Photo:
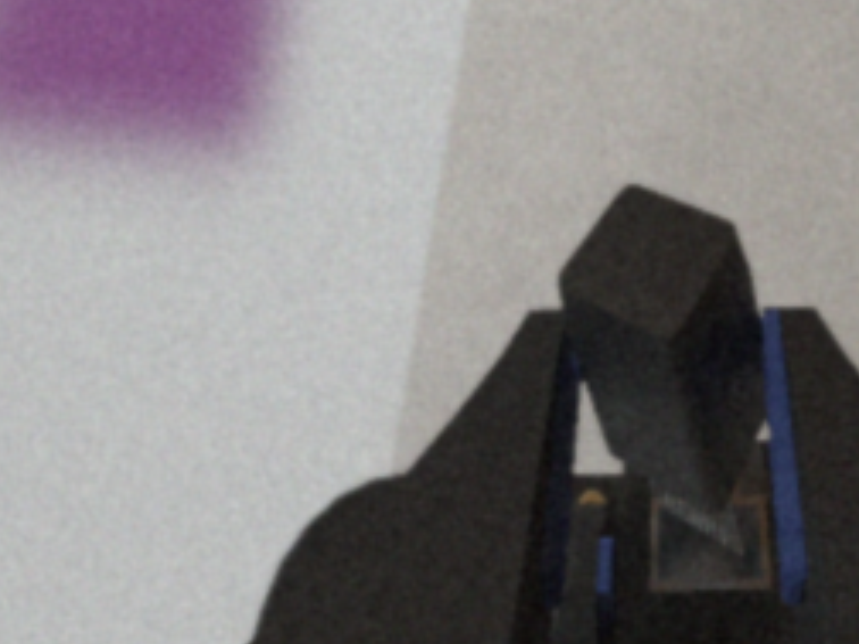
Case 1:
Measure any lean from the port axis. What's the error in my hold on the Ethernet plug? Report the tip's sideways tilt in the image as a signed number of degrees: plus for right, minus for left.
9.4°
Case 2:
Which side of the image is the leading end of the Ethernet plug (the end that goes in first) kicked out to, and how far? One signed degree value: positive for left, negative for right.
-9.4°
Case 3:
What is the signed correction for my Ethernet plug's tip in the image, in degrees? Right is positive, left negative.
-9.4°
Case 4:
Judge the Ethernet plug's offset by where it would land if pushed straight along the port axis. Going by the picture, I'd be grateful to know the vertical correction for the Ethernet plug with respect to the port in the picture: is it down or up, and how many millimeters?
Down, 1.4 mm
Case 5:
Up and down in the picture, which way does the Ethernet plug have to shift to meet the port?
Down
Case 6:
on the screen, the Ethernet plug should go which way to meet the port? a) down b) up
a
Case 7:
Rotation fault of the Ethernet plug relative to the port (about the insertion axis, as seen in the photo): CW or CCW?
CW
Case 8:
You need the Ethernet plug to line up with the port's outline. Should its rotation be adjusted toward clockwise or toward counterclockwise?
It should be adjusted toward counterclockwise.
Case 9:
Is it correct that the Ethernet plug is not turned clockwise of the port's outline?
No
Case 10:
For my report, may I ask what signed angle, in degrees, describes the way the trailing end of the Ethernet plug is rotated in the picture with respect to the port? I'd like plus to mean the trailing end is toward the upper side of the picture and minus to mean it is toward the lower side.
+10.1°
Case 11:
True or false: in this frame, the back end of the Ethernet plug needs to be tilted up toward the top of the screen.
False
